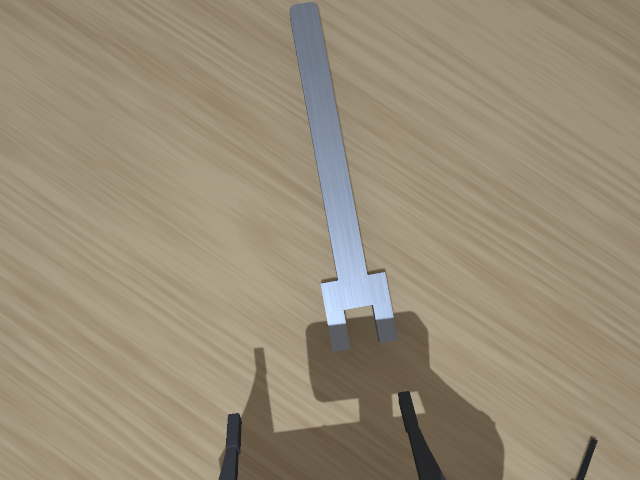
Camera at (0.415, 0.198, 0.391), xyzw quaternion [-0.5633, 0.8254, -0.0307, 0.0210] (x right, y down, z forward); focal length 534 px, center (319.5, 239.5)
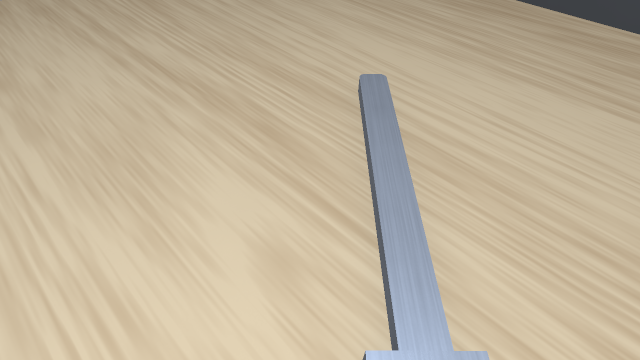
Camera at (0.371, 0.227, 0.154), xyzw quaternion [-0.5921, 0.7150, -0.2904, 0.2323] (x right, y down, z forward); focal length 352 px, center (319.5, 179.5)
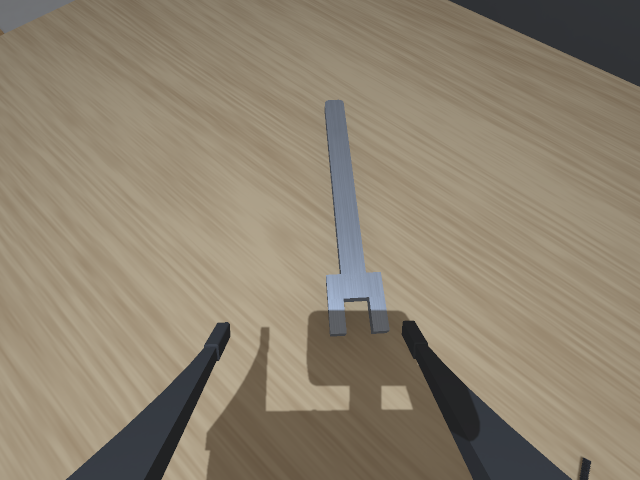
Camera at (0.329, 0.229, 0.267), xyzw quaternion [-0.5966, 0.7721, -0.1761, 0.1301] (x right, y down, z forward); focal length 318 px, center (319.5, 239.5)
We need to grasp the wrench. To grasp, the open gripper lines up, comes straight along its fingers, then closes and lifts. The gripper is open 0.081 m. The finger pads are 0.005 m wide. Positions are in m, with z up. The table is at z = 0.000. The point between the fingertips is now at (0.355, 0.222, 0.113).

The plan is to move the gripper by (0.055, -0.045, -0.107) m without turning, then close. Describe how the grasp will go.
It swings in the fingers, since they grip too far from its center of mass.

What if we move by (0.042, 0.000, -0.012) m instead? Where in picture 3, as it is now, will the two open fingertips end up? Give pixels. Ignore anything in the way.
(225, 258) and (369, 258)

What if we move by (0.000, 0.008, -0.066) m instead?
(242, 349) and (366, 348)

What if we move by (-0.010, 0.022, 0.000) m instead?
(184, 364) and (363, 362)
